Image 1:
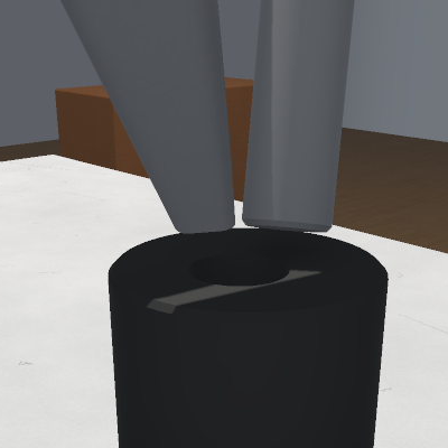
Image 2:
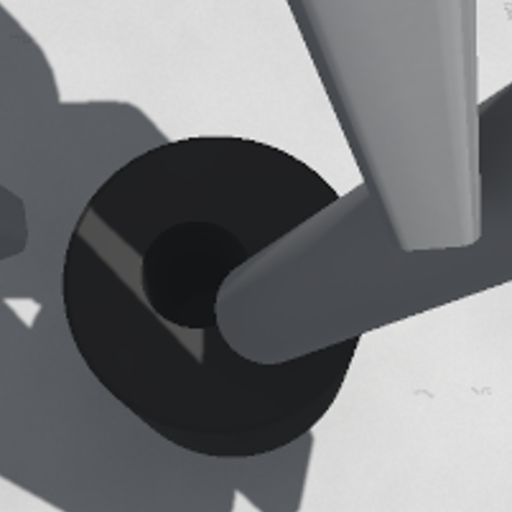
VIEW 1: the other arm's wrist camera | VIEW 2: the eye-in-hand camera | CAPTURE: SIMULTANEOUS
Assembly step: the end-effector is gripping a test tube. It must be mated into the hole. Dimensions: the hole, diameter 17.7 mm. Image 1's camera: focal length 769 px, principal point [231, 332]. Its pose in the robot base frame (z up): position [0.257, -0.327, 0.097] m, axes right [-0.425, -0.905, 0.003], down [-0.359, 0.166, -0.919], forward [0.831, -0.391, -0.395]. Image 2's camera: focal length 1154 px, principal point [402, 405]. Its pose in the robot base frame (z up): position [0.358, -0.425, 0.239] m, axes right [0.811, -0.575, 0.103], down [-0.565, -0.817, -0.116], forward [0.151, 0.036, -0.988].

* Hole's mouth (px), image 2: [196, 274]
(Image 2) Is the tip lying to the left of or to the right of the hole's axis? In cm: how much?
Right, 1.11 cm
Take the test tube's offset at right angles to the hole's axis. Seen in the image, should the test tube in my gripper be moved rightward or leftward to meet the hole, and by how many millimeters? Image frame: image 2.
Leftward, 11.1 mm
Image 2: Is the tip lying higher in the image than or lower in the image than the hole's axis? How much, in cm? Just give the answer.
Lower, 0.69 cm
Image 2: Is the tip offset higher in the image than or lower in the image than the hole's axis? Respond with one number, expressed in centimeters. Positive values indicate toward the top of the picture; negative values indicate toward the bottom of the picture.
-0.69
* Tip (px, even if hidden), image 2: [265, 312]
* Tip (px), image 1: [286, 228]
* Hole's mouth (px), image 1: [238, 269]
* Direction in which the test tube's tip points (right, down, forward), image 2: [-0.41, 0.08, 0.91]
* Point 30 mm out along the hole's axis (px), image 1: [240, 89]
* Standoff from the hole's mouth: 0.45 cm
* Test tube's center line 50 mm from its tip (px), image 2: [391, 249]
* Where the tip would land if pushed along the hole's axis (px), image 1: [285, 252]
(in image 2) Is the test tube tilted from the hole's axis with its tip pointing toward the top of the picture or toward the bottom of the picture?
Up
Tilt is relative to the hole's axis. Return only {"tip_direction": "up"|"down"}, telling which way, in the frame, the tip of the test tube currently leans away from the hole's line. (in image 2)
{"tip_direction": "up"}
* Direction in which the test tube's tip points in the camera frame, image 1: [-0.09, 0.99, 0.10]
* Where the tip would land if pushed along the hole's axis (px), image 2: [265, 317]
